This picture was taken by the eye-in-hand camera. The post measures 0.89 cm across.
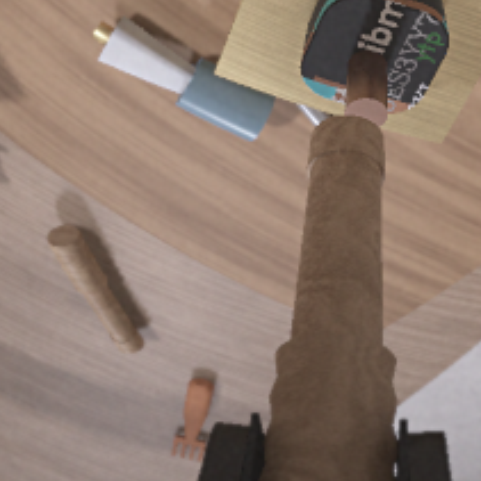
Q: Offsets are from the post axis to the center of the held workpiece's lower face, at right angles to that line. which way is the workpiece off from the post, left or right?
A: left
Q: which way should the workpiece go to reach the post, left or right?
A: right
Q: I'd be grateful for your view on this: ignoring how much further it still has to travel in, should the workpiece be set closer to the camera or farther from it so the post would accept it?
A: farther
